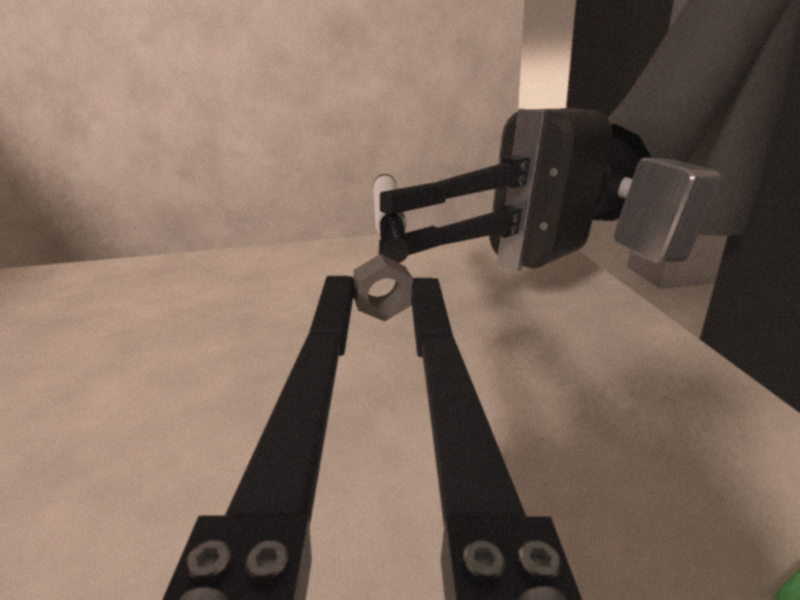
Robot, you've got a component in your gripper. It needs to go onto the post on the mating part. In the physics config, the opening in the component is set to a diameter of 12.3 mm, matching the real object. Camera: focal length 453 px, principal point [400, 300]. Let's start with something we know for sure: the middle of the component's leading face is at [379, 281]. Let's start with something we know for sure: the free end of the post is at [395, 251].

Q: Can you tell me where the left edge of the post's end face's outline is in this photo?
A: [382, 252]
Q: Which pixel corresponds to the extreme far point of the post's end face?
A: [396, 263]
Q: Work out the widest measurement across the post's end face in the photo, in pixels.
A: 27
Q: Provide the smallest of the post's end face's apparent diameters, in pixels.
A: 25
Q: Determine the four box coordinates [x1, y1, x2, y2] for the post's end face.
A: [382, 238, 409, 263]
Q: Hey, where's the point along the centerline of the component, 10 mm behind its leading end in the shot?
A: [385, 294]
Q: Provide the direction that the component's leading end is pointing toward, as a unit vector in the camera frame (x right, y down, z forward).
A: [-0.25, -0.48, 0.84]
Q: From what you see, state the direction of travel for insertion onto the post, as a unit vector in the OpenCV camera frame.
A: [-0.07, -0.45, 0.89]
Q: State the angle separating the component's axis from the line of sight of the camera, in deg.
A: 29
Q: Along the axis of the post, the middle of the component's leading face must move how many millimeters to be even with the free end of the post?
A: 29 mm
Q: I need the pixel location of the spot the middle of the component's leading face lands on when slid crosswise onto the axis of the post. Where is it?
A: [400, 278]
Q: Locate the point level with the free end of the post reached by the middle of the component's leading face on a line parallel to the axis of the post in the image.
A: [377, 253]
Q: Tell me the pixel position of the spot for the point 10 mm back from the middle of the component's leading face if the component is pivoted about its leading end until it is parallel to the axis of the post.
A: [379, 293]
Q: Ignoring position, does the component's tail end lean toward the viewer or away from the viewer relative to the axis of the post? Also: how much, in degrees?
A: 4 degrees away
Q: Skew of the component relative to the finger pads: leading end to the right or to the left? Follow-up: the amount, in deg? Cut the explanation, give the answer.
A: 13 degrees left
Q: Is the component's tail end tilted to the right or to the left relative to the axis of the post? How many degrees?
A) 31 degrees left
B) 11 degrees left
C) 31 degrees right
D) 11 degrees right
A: D
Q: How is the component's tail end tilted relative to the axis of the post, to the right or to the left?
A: right
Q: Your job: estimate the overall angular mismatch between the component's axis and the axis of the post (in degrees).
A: 11
